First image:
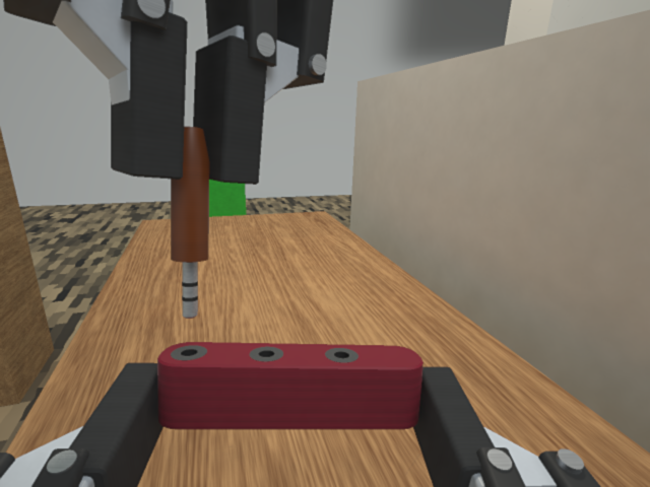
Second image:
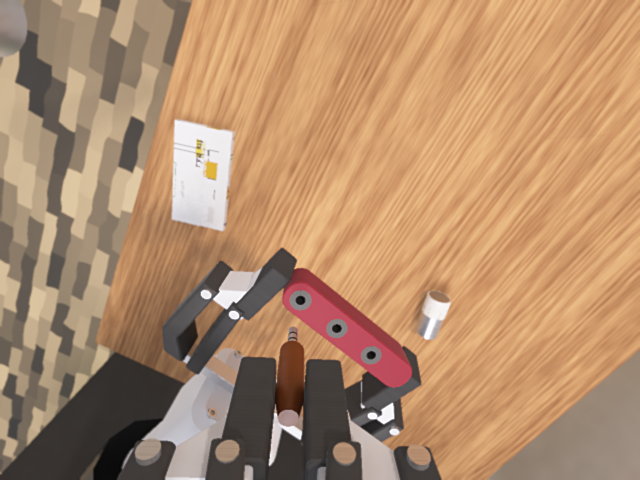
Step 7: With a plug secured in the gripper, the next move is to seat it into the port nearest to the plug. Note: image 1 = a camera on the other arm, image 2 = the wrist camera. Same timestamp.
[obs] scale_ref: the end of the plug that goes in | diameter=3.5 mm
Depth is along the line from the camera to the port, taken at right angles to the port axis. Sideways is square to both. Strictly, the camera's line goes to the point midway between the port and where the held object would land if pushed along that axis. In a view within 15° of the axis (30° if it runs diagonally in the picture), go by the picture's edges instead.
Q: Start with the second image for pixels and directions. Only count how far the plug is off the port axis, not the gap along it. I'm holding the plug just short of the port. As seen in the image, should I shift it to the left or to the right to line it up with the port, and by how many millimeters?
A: To the right, 2.4 mm
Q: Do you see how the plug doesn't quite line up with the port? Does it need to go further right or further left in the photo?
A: It needs to go further right.
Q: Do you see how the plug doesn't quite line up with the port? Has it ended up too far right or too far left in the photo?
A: It's ended up too far left.
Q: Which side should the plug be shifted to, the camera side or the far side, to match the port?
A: The camera side, 6.4 mm.
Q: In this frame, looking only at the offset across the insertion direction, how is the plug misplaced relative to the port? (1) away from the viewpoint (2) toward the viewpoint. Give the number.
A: 1
